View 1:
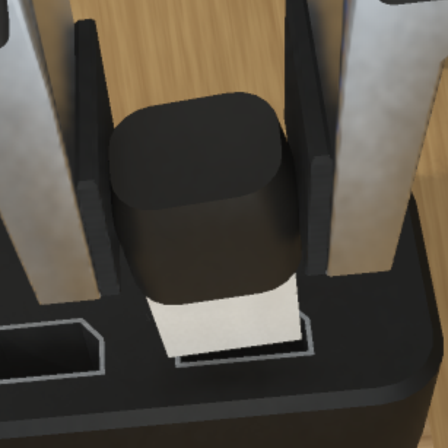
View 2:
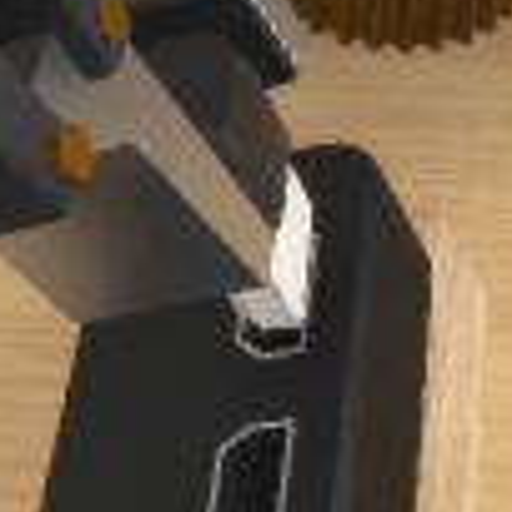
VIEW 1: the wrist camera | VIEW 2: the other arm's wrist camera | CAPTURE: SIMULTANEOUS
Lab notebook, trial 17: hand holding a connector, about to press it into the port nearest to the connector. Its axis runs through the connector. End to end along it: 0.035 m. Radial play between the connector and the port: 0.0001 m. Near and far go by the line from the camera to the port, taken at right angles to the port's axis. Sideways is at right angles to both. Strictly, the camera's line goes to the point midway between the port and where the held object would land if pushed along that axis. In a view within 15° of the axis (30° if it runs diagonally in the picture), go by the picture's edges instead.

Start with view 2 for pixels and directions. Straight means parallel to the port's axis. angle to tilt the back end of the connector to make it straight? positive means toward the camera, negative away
-8°
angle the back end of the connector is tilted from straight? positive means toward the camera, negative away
+8°
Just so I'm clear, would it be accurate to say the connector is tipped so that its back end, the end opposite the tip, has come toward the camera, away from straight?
Yes
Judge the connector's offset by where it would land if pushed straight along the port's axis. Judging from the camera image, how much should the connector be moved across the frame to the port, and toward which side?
1.9 mm toward the left
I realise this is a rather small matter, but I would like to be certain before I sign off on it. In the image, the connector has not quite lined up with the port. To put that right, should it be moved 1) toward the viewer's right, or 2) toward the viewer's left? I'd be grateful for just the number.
2
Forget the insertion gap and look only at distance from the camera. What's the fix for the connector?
Move it away from the camera.
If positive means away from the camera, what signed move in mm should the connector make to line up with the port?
+2.9 mm
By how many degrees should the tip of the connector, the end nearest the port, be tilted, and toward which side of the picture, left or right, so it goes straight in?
3° to the right
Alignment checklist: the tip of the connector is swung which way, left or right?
left
